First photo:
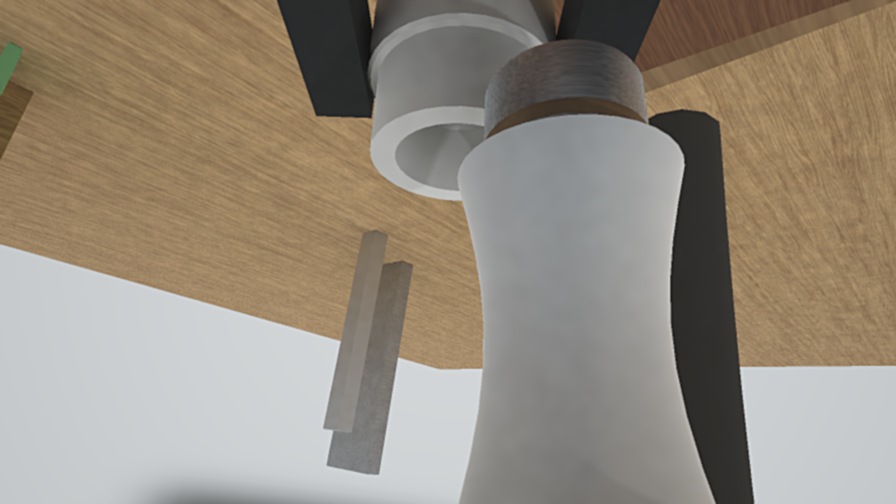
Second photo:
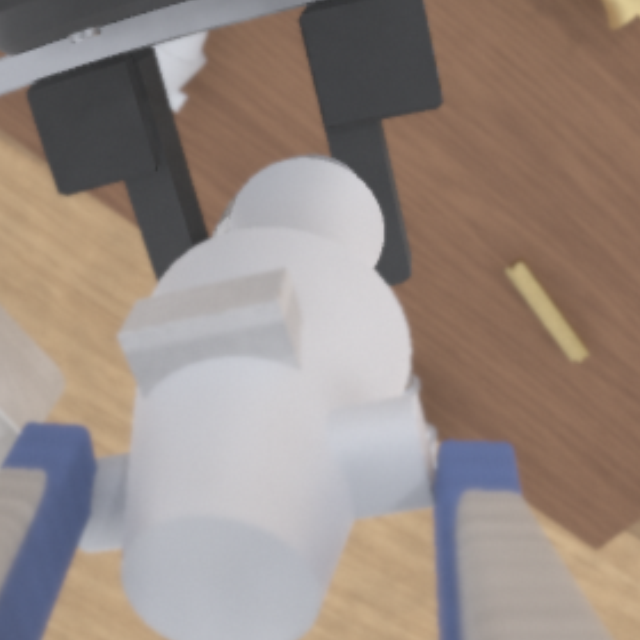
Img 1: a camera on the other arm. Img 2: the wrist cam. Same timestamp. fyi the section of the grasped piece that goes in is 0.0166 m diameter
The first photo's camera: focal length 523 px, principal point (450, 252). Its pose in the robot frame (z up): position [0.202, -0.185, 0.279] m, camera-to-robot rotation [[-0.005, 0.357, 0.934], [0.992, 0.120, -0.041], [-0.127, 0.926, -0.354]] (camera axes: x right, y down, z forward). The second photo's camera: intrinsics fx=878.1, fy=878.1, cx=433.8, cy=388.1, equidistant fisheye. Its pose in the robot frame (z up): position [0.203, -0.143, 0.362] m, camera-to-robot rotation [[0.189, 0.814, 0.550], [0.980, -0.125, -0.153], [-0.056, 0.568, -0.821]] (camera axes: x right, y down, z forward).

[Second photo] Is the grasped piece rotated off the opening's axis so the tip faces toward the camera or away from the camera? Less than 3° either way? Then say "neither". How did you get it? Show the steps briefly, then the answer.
If it were straight, the grasped piece would be seen about 22° from end-on
It's seen about 21° from end-on
Its back end leans 22 - 21 = 1° toward the camera, so its tip points away from the camera
=> neither

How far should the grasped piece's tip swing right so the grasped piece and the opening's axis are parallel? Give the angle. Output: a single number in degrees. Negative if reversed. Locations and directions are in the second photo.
0

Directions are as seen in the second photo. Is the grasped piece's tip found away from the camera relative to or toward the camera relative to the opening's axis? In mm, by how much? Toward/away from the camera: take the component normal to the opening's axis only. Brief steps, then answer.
The second photo: tip at (313, 204), opening at (272, 303)
The first photo: tip at (561, 94), opening at (459, 160)
Let g be the gap along the axis, d the offset away from the second photo's camera, and s the offset to the right in the second photo
s ≈ 2.2 mm
In the second photo it looks -16.0 mm out along the axis: 0.49 g + 0.87 d - 0.01 s = -16.0
In the first photo it looks -7.5 mm out along the axis: 0.86 g + 0.45 d + 0.25 s = -7.5
Solving: g = 0.4 mm, d = -18.6 mm
=> Toward, 18.6 mm
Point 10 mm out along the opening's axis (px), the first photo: (456, 228)
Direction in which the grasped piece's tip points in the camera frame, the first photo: [0.04, -0.93, 0.37]
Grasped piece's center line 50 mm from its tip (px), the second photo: (268, 380)
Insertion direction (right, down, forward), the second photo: [-0.03, -0.55, 0.83]
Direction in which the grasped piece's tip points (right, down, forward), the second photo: [-0.03, -0.54, 0.84]
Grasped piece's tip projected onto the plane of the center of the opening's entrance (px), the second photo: (313, 204)
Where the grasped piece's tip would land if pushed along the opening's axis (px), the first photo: (561, 92)

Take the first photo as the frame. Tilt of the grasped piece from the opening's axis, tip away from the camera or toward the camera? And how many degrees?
Away, 1°

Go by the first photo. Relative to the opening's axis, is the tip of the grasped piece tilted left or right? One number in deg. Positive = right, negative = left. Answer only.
0
